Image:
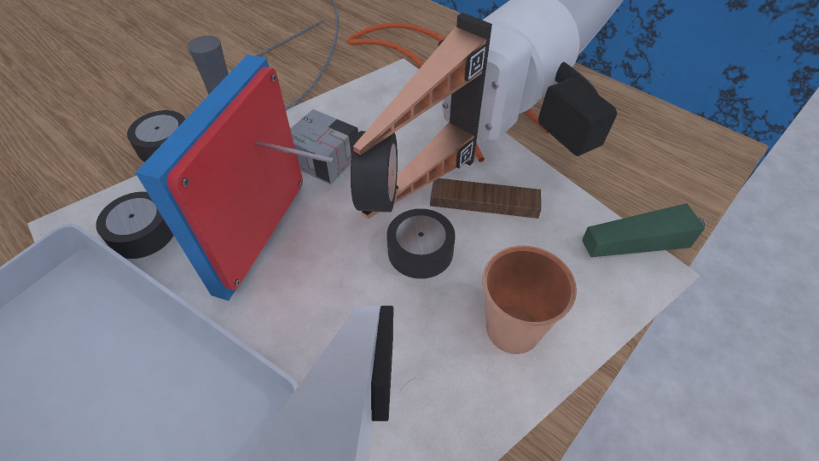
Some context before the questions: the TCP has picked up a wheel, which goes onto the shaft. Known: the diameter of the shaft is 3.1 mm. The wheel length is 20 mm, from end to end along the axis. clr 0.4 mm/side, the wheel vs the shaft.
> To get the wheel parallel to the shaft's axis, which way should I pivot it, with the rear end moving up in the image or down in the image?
Down
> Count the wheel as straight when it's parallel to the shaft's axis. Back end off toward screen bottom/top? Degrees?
Toward screen top, 10°
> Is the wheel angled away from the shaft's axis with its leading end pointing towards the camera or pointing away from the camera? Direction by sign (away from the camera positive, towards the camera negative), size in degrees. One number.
-7
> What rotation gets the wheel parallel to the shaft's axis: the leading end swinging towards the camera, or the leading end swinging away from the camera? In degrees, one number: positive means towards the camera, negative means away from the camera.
-7
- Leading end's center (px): (358, 171)
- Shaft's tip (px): (333, 160)
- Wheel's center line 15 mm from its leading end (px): (383, 172)
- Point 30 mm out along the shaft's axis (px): (380, 171)
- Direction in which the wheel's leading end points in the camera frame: [-0.99, -0.06, 0.09]
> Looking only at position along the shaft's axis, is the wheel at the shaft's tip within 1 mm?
No
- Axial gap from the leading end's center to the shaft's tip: 15.9 mm
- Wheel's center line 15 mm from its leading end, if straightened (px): (382, 176)
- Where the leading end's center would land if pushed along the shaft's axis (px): (334, 165)
